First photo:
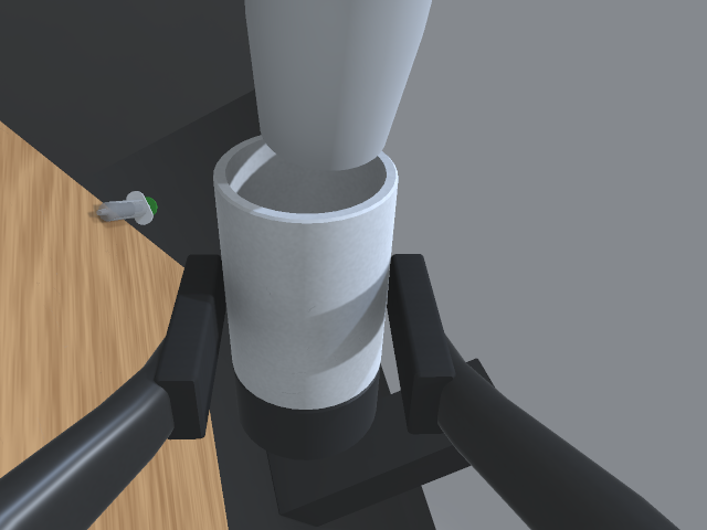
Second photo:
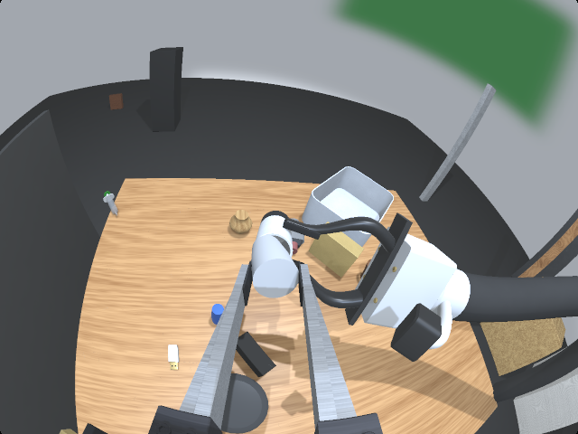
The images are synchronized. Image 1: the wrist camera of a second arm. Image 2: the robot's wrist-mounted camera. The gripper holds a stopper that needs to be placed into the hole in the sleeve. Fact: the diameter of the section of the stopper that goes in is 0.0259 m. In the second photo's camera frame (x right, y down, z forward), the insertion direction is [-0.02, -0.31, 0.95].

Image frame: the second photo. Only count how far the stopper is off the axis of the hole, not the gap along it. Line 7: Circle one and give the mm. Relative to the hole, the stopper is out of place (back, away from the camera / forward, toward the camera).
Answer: Forward, toward the camera, 4 mm

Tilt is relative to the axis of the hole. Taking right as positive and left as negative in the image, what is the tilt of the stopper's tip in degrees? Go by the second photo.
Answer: -12°

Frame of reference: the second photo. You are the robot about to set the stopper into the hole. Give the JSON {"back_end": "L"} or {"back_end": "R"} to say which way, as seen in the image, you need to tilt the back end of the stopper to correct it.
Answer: {"back_end": "L"}

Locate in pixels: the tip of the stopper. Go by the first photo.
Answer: (324, 128)

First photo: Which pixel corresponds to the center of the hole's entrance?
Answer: (306, 169)

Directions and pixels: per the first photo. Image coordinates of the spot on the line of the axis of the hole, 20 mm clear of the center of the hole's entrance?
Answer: (306, 49)

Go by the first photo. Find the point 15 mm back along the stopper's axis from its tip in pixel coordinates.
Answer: (332, 47)

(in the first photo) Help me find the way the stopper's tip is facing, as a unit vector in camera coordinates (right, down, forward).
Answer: [-0.12, 0.65, 0.75]

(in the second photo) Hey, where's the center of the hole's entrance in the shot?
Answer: (273, 251)

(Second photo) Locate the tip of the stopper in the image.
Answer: (266, 248)

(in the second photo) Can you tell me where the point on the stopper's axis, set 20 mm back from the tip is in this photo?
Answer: (270, 261)

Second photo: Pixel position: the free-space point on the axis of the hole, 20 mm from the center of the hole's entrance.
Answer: (271, 264)

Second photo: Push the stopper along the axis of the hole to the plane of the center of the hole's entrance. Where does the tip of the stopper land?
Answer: (266, 245)

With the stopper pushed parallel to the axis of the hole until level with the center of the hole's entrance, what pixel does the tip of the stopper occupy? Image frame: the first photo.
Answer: (323, 153)

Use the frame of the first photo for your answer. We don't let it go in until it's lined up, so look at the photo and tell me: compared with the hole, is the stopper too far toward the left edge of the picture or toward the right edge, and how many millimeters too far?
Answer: Toward the right edge, 3 mm

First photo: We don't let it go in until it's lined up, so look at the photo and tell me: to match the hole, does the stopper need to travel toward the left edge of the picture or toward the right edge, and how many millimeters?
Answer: Toward the left edge, 3 mm
